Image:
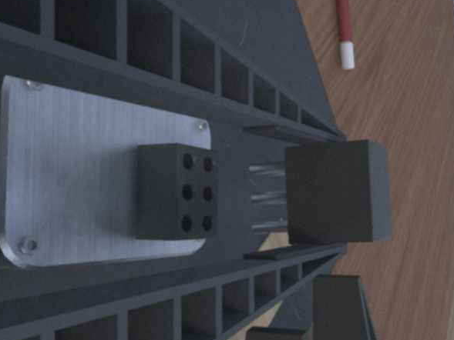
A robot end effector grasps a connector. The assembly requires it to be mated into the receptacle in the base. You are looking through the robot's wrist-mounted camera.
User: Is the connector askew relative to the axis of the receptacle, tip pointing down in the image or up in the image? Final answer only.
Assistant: Down
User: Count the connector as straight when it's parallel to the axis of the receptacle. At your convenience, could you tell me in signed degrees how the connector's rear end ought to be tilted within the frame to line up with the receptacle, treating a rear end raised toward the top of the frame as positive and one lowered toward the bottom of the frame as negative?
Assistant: -3°
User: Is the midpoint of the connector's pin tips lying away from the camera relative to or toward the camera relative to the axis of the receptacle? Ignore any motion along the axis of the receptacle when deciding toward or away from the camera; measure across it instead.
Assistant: Away
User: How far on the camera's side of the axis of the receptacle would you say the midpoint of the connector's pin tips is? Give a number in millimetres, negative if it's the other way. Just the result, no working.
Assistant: -12.0
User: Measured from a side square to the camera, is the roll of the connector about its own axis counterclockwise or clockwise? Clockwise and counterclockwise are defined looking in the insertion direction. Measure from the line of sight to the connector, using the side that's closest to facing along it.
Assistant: Clockwise
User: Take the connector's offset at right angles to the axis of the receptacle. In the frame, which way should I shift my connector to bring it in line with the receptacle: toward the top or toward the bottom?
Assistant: top
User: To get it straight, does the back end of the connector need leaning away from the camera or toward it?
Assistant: Toward the camera
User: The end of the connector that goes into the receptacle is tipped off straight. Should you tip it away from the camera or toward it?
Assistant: away
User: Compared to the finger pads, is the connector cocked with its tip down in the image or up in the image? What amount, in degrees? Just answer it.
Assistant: 3° down
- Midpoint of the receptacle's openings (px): [199, 193]
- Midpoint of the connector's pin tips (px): [261, 198]
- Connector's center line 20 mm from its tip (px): [327, 194]
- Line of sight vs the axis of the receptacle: 51°
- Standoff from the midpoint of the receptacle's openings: 11.3 mm
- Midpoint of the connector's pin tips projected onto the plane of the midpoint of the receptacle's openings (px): [227, 198]
